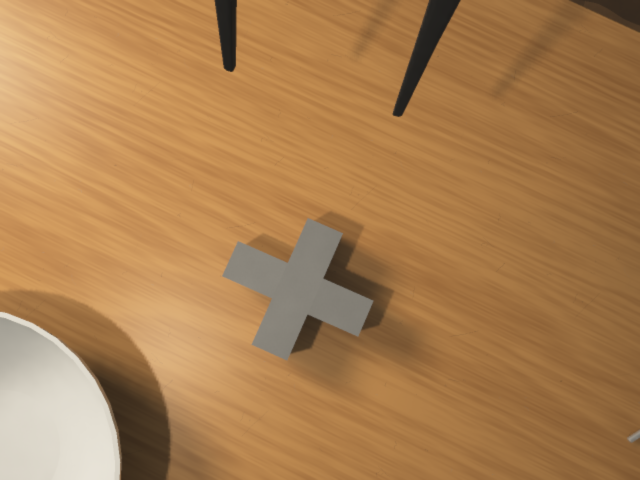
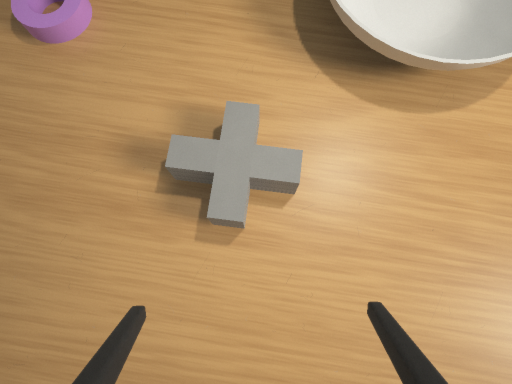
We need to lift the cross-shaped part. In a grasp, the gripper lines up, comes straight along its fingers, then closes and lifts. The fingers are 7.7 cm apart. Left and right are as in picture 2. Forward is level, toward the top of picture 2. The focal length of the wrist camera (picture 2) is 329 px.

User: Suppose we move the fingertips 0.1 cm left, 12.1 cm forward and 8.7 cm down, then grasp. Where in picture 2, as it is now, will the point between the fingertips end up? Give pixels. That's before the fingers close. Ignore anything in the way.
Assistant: [255, 114]

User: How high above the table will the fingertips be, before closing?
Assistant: 4.3 cm

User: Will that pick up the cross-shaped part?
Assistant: No

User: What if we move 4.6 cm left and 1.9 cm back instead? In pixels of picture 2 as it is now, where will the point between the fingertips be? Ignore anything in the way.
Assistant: [118, 371]

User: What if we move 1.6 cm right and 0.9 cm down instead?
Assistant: [299, 307]

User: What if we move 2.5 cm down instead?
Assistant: [256, 304]

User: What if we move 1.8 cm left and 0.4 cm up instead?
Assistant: [203, 311]

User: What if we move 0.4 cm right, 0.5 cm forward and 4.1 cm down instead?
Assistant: [265, 289]

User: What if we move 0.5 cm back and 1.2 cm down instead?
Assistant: [256, 321]

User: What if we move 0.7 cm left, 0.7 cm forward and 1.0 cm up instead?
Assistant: [236, 289]

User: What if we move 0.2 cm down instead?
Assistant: [256, 309]
